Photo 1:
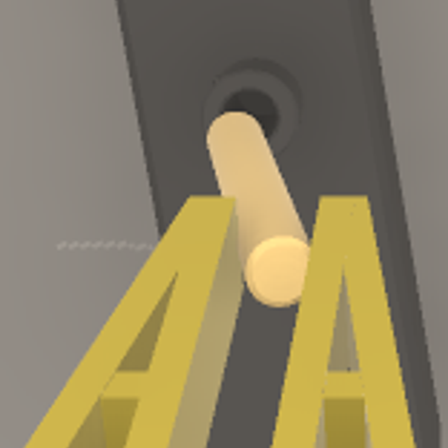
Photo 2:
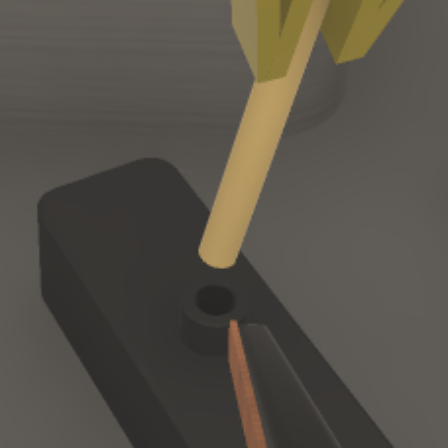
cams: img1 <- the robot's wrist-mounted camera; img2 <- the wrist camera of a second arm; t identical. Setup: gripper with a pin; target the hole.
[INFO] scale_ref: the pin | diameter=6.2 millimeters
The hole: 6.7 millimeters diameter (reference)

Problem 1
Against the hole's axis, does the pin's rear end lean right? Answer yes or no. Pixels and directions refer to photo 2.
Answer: Yes
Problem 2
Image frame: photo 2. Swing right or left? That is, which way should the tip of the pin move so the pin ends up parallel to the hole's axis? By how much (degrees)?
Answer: 10° right
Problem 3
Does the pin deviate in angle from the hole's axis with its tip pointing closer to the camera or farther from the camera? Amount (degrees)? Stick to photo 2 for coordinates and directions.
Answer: 4° closer
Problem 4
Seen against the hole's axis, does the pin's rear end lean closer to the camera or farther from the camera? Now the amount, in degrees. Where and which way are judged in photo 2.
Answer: 4° farther
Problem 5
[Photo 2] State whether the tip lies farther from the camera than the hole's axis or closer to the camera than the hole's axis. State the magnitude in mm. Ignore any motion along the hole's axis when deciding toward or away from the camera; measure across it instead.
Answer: 0 mm
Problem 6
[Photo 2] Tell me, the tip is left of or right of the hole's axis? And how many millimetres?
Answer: 1 mm left
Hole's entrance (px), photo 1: [249, 118]
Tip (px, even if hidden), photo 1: [234, 137]
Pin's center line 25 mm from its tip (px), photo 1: [254, 193]
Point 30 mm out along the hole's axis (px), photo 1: [218, 179]
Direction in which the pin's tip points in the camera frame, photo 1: [-0.24, -0.13, 0.96]
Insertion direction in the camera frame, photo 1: [-0.05, -0.12, 0.99]
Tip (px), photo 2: [216, 256]
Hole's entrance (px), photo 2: [215, 298]
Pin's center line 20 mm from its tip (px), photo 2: [249, 162]
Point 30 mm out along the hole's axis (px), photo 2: [229, 166]
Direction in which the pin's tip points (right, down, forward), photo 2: [-0.19, 0.72, 0.66]
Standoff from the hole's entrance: 10 mm
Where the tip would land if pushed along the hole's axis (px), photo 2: [212, 299]
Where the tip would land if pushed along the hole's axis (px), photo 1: [244, 118]
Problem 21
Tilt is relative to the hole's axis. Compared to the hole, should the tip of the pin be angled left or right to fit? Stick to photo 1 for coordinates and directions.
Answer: Right.
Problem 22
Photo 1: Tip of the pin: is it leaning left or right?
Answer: Left.
